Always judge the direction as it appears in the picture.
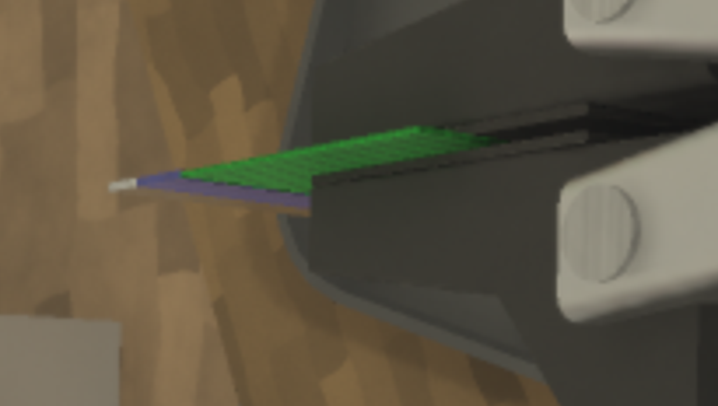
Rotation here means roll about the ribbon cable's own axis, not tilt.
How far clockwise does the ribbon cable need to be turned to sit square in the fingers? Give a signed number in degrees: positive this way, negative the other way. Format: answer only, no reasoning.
-2
